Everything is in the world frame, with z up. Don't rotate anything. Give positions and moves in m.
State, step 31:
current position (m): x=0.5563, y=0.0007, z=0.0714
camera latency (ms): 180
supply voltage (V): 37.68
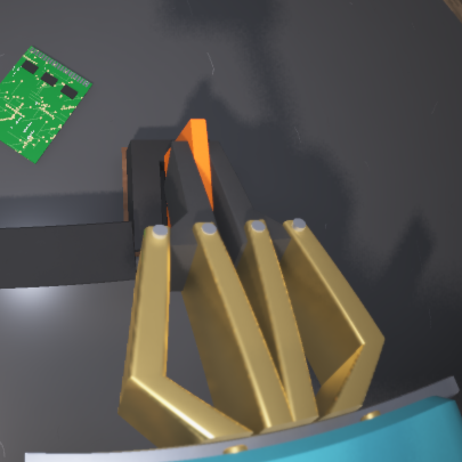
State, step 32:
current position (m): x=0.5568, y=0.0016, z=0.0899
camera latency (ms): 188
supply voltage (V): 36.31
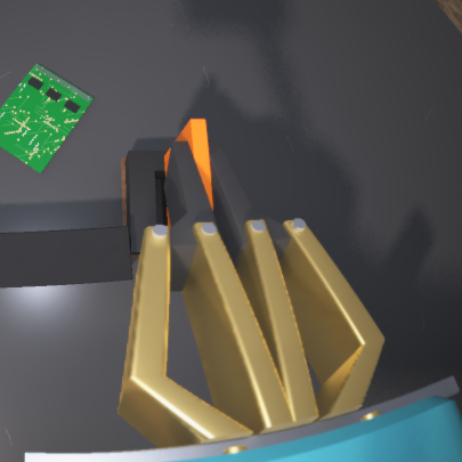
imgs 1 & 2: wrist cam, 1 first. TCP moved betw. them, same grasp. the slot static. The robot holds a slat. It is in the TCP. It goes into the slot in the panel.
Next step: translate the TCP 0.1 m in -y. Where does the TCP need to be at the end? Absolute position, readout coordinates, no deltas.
x=0.5568, y=-0.0984, z=0.0899
